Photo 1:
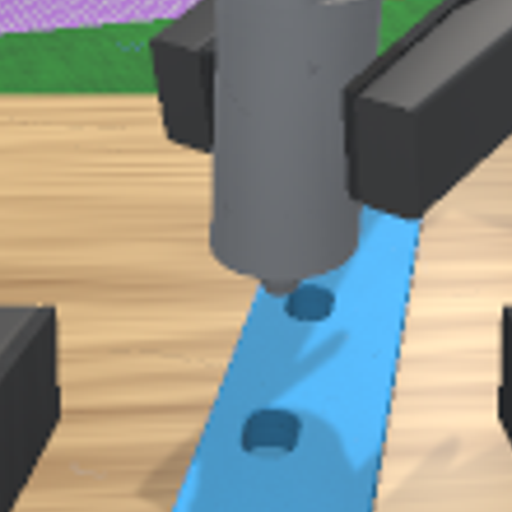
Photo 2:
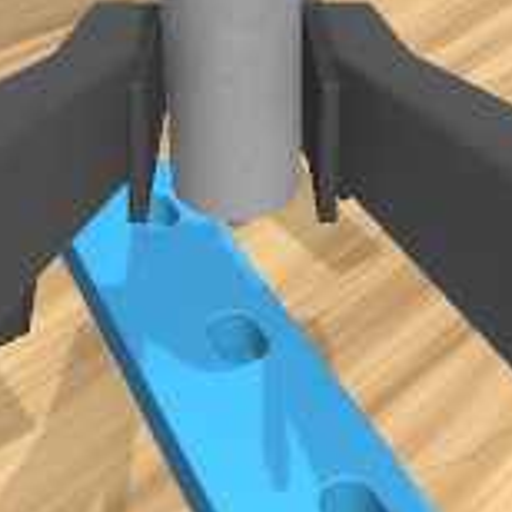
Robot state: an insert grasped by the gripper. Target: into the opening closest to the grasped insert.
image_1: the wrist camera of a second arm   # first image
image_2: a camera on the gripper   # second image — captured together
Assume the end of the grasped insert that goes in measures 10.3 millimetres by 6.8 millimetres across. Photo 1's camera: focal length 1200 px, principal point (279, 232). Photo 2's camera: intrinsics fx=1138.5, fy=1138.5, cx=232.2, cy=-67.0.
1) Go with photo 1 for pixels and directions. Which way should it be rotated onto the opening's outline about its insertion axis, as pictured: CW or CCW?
CCW
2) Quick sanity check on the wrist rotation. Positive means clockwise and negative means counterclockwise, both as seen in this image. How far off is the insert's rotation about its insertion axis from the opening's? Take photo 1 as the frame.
25°
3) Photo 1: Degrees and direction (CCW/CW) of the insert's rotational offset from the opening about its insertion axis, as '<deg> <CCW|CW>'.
25 CW
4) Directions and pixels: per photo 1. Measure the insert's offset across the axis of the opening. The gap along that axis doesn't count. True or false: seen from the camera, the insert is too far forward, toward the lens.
False
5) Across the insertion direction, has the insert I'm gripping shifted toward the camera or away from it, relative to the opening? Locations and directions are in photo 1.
It has shifted away from the camera.
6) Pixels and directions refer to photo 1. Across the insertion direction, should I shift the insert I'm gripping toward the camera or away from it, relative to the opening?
I should shift it toward the camera.
